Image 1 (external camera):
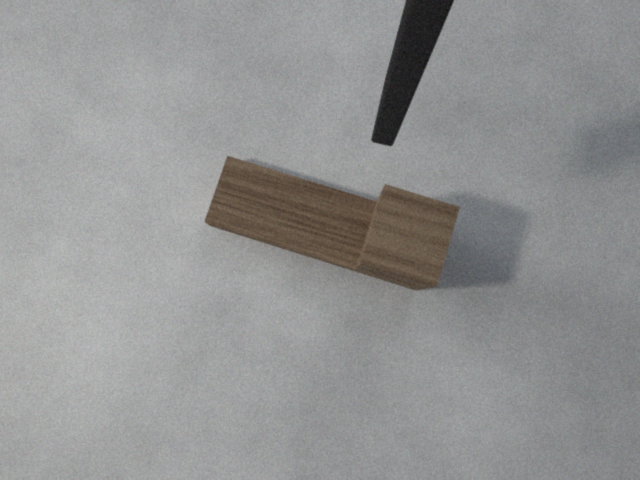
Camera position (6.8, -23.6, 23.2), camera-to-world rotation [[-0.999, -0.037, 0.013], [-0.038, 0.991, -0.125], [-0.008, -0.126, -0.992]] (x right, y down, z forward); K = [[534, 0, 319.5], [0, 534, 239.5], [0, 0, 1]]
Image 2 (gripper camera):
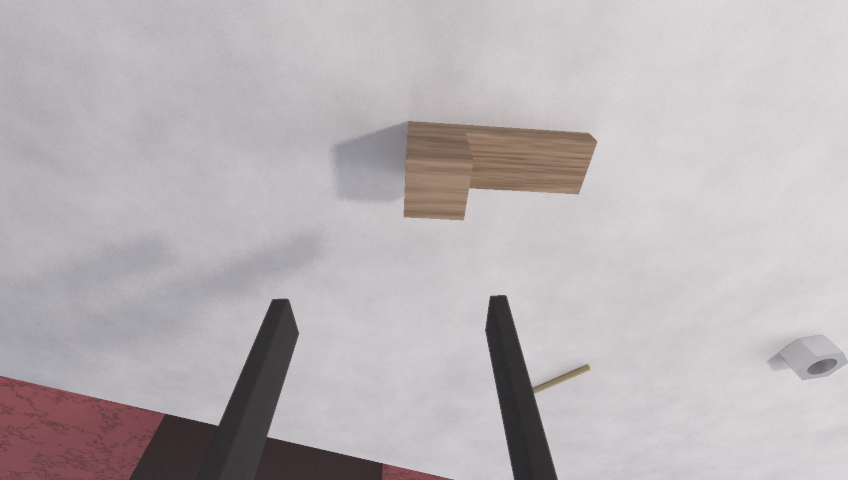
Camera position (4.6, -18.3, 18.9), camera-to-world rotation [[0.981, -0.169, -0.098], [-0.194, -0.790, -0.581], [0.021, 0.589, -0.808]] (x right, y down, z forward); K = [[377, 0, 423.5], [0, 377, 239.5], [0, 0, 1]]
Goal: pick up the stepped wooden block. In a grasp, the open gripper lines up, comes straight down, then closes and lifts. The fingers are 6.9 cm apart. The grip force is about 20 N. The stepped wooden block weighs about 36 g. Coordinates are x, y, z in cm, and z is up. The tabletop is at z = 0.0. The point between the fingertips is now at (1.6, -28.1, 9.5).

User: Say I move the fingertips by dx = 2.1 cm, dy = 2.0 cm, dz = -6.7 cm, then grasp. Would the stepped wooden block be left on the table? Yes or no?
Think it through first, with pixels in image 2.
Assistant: Open fingertips: (357, 173) and (504, 171)
Their height above the table: 2.8 cm
Way in: clear.
The fingers overlap it by 1.5 cm from their tips.
Width at the pads: 2.8 cm
Once gripped, the pads press on it head-on.
Weight: about 36 g
Center of mass: (470, 165), 1.9 cm horizontally from the middle of where it's gripped
The pads can hold that.
Answer: No

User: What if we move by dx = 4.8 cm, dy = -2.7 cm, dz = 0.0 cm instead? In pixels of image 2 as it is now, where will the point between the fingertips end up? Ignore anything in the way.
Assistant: (529, 342)

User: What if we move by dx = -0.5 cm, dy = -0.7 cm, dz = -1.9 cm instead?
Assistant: (384, 293)

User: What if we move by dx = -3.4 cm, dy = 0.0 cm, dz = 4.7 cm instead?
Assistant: (259, 465)

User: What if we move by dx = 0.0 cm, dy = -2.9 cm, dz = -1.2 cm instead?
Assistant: (408, 339)

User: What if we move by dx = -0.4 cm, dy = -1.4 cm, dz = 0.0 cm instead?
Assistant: (389, 341)

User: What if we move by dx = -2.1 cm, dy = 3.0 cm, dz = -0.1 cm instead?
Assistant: (304, 259)

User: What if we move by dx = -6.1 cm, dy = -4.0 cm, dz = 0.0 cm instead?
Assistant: (277, 397)

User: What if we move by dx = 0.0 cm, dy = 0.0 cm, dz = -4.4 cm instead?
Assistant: (396, 242)
